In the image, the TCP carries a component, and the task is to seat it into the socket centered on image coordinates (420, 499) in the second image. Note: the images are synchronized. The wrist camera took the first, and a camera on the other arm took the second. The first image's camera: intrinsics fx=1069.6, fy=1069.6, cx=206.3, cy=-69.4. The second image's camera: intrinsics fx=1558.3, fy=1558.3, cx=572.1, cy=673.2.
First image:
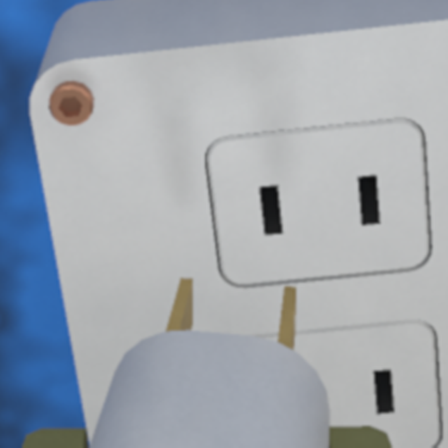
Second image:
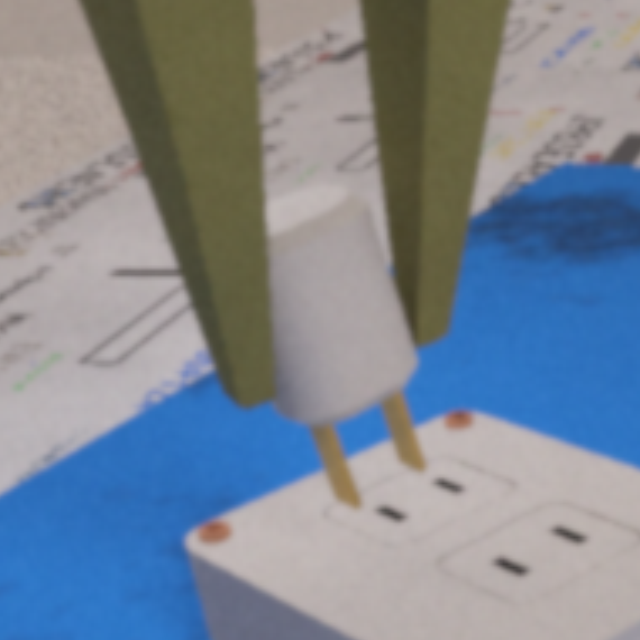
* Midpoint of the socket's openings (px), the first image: [320, 205]
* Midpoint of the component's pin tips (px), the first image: [238, 302]
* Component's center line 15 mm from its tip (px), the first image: [223, 384]
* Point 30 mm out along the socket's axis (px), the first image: [351, 364]
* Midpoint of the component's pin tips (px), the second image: [382, 485]
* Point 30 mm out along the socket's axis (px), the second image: [393, 331]
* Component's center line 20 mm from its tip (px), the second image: [343, 374]
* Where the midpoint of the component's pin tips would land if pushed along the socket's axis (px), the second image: [391, 536]
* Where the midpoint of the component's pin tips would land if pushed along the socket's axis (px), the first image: [236, 258]
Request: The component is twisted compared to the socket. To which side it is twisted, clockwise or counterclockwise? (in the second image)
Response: Clockwise
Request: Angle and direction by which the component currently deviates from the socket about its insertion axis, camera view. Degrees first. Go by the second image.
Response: 6° clockwise
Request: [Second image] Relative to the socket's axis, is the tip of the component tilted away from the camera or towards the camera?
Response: Away
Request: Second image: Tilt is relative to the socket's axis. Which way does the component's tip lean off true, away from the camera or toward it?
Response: Away
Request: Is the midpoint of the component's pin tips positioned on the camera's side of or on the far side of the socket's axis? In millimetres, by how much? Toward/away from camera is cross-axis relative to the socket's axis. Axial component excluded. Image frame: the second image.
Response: 12 mm to the camera's side
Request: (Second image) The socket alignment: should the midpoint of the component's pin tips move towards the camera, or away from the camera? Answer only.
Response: Away
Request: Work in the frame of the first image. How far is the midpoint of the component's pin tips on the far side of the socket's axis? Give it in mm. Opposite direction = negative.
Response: +6
